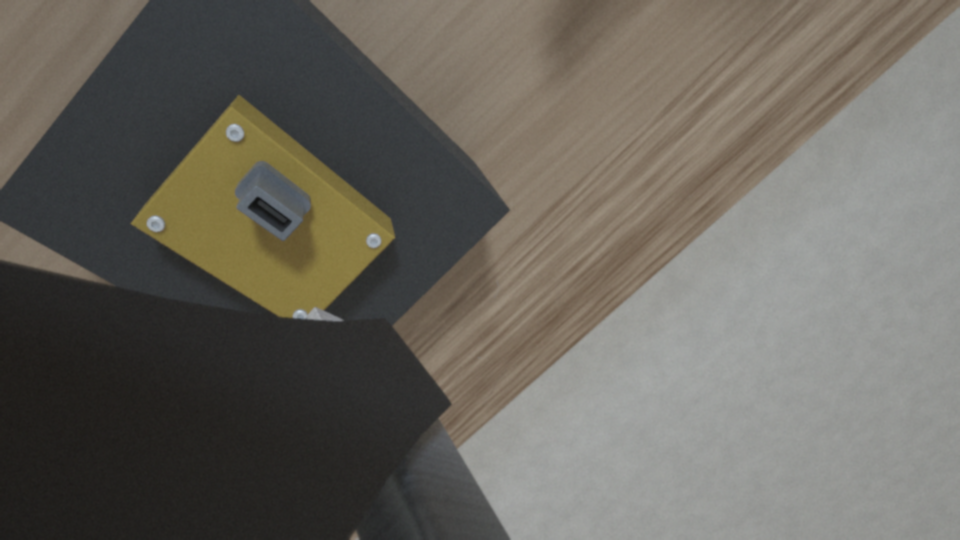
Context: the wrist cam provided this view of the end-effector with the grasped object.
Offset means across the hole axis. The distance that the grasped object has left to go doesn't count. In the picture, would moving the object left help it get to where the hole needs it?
Yes

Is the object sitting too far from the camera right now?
No

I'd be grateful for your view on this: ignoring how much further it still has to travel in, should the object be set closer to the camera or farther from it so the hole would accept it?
farther

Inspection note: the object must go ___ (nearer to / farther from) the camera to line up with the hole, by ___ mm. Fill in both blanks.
Farther from, 17.1 mm

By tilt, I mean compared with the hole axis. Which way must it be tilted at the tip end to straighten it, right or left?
right

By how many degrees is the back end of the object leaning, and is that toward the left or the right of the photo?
17°, toward the right.

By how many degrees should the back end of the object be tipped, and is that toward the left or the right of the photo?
17°, toward the left.

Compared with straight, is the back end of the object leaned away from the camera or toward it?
Away from the camera

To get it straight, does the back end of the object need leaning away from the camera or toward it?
Toward the camera
